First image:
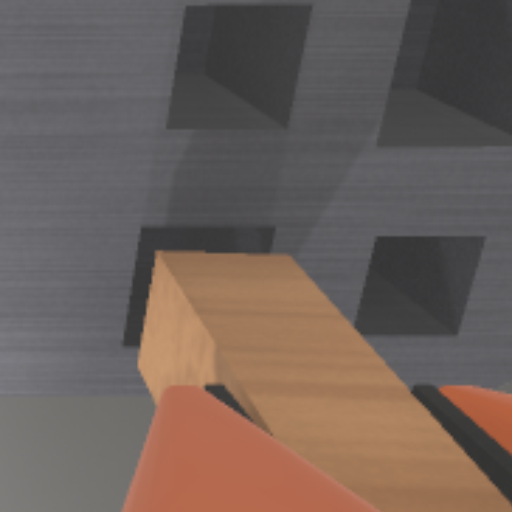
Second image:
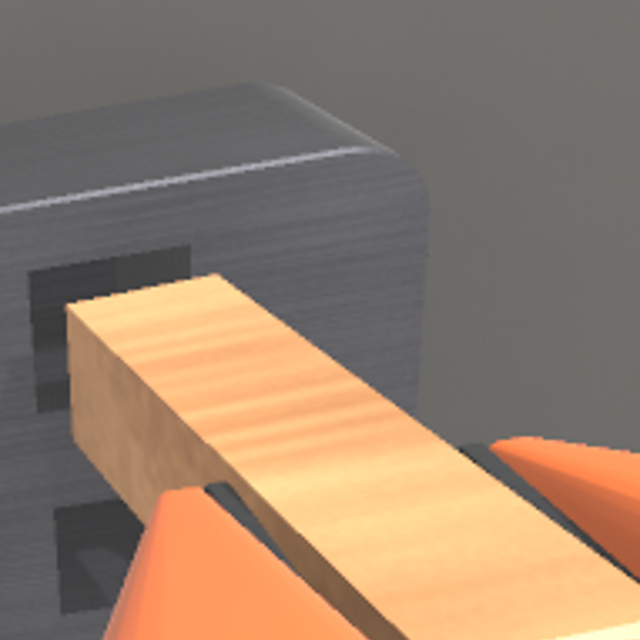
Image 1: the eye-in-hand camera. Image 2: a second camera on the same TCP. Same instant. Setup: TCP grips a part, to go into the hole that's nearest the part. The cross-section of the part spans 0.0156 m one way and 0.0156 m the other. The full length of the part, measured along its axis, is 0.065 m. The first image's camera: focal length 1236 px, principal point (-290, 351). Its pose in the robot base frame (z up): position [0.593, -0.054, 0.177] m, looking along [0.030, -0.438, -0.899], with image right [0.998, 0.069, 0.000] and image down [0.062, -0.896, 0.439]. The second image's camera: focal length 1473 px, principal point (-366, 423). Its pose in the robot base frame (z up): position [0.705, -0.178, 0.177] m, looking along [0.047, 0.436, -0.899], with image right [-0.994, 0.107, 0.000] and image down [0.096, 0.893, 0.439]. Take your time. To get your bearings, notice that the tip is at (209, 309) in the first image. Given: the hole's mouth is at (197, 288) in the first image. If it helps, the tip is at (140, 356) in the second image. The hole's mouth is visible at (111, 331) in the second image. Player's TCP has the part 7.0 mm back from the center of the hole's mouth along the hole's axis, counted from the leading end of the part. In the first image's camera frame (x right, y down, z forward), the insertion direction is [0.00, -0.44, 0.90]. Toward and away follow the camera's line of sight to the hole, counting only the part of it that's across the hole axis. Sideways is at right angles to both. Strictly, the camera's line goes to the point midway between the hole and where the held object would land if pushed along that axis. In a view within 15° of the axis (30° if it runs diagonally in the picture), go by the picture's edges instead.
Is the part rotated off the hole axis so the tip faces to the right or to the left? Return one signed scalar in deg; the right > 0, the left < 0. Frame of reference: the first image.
4

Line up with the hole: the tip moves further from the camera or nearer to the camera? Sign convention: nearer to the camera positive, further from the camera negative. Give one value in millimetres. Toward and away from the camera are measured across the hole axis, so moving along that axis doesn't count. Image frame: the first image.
-1

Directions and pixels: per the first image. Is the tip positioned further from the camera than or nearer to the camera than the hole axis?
nearer

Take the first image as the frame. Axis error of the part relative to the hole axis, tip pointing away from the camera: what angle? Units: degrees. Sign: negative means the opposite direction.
4

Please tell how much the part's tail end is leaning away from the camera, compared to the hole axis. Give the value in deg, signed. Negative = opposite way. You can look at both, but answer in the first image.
-4
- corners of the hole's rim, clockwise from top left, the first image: (141, 226), (276, 225), (250, 347), (121, 347)
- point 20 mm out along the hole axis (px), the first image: (258, 356)
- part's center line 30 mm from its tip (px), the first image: (288, 427)
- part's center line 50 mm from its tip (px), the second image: (415, 615)
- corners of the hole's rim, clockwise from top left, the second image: (27, 271), (190, 244), (193, 388), (37, 413)
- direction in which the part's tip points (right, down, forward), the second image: [-0.09, -0.42, 0.90]
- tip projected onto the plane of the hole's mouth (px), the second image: (120, 330)
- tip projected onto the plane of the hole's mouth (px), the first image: (190, 287)
